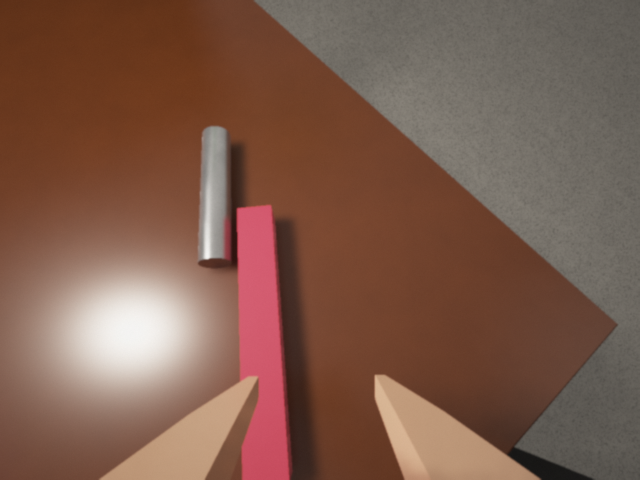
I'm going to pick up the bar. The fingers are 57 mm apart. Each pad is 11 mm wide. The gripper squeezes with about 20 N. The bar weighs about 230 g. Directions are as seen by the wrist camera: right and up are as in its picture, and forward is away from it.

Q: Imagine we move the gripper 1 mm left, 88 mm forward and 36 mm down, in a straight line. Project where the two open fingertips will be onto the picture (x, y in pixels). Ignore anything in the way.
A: (280, 380) and (353, 379)

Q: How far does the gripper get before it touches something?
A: All the way
